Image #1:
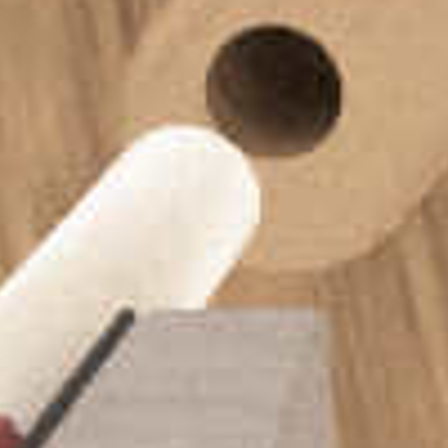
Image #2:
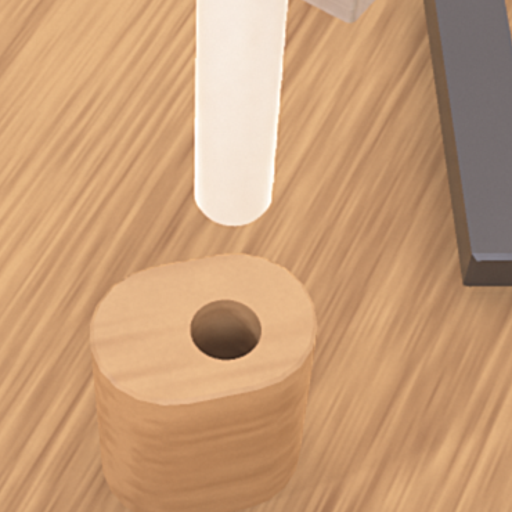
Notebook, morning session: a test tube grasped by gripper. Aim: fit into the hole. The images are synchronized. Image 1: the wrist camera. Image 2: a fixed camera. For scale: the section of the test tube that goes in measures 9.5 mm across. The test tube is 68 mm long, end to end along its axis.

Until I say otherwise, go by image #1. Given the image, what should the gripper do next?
It's lined up and straight, so slide it straight in.
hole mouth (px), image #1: (273, 92)
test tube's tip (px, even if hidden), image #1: (188, 195)
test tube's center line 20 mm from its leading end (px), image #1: (119, 282)
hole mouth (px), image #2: (225, 329)
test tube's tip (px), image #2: (233, 198)
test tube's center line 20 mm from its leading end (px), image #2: (238, 87)
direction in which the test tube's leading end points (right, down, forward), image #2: [-0.03, 0.56, 0.83]
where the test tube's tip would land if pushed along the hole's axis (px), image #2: (226, 329)
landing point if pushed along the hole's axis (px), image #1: (272, 95)
